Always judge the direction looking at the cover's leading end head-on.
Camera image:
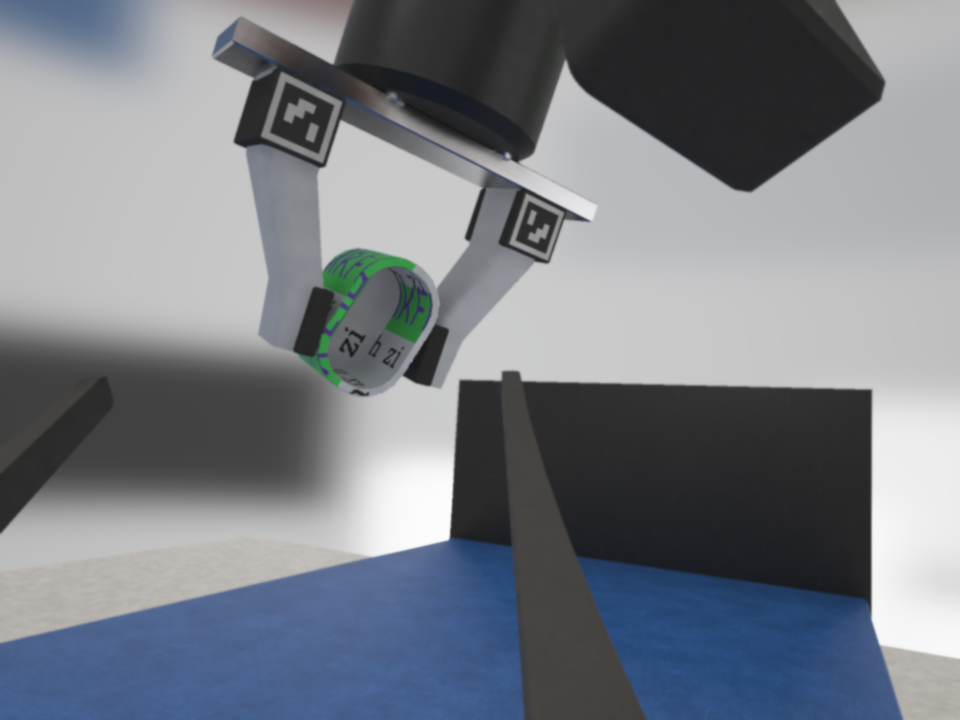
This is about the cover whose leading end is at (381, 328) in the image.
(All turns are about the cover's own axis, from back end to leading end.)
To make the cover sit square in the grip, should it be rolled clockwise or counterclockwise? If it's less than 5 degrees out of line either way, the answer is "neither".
counterclockwise
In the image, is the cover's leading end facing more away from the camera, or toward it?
toward
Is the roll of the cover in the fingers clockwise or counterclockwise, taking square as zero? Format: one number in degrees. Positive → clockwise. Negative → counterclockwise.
16
